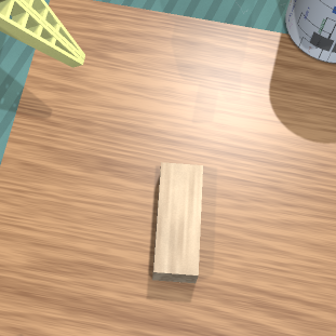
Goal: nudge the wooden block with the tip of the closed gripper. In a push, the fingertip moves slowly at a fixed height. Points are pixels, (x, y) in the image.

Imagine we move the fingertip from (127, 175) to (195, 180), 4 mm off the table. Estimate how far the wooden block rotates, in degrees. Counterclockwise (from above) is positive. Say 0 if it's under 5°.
-30
